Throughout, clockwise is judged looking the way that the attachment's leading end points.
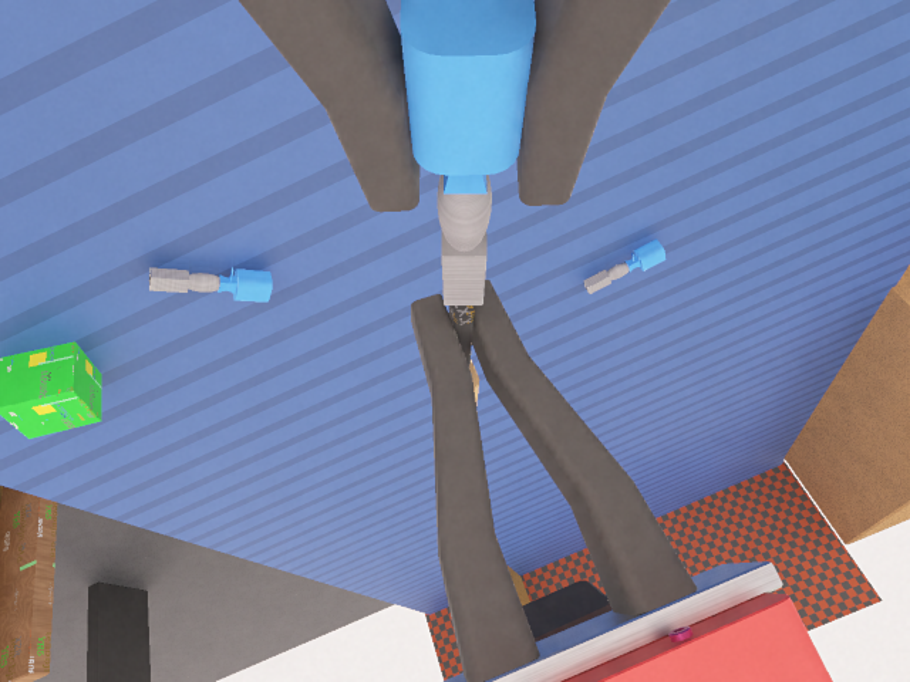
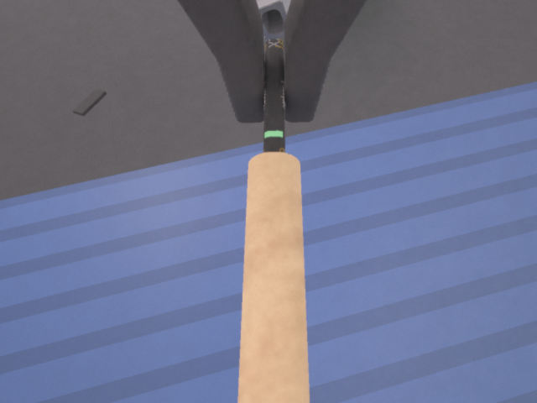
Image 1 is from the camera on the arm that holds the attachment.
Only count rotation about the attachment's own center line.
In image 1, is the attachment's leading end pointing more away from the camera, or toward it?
away
